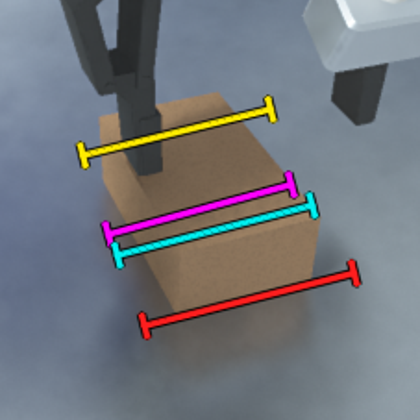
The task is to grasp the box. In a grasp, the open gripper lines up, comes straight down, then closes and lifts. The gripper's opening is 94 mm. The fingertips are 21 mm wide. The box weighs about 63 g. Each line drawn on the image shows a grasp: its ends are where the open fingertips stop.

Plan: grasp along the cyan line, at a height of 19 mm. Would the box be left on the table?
No.
